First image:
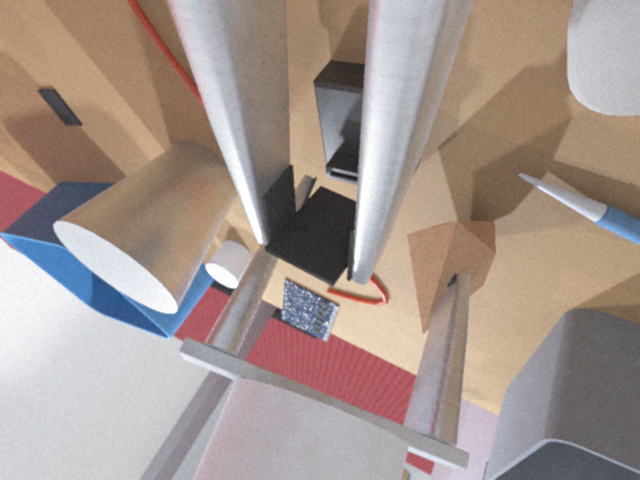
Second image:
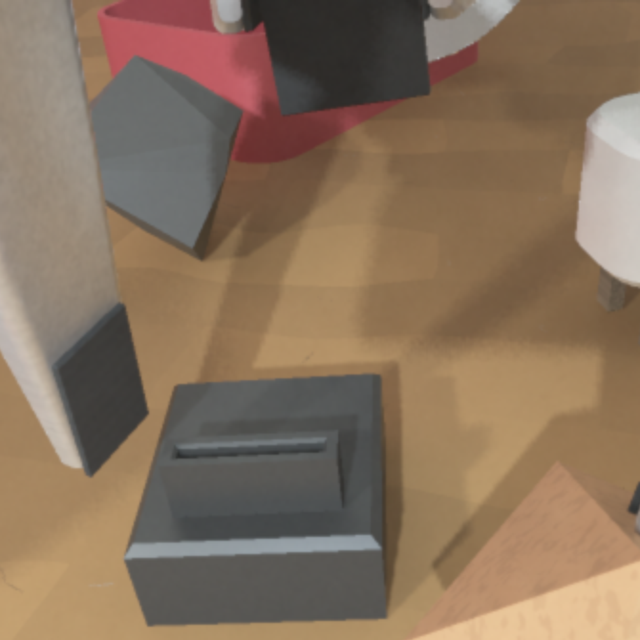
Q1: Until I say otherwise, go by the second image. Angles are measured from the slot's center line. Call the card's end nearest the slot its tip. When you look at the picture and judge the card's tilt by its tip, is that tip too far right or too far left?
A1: The tip is too far right.

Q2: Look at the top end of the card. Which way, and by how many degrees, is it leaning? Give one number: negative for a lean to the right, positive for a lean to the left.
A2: +4°

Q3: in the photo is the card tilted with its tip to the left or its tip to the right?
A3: right

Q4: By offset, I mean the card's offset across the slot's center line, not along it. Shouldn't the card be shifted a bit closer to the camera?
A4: Yes

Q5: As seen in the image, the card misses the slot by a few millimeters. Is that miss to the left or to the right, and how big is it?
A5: To the right, 24 mm

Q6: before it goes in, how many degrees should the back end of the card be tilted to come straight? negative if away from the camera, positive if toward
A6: +5°

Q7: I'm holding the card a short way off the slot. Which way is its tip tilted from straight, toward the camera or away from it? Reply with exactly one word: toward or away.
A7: toward

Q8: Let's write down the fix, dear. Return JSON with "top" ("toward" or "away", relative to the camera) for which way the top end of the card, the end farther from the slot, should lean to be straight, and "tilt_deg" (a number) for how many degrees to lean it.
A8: {"top": "toward", "tilt_deg": 5}
